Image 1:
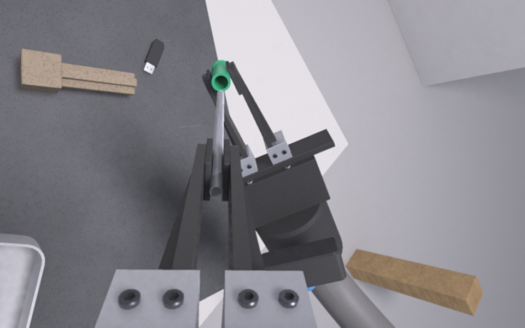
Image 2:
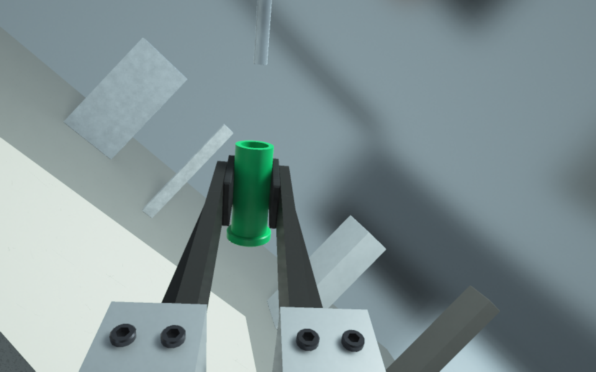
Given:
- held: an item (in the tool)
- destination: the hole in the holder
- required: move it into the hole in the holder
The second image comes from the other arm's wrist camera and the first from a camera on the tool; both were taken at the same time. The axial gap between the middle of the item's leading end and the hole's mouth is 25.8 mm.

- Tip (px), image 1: (220, 93)
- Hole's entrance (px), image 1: (221, 82)
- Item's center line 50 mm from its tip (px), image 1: (219, 124)
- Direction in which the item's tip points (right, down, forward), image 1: [-0.09, -0.47, 0.88]
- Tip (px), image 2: (260, 64)
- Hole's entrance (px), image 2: (254, 144)
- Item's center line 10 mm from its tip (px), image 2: (262, 30)
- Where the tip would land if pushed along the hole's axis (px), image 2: (254, 144)
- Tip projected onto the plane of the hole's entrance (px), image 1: (221, 82)
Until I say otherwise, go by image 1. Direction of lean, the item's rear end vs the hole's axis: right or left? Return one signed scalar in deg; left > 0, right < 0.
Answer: 0
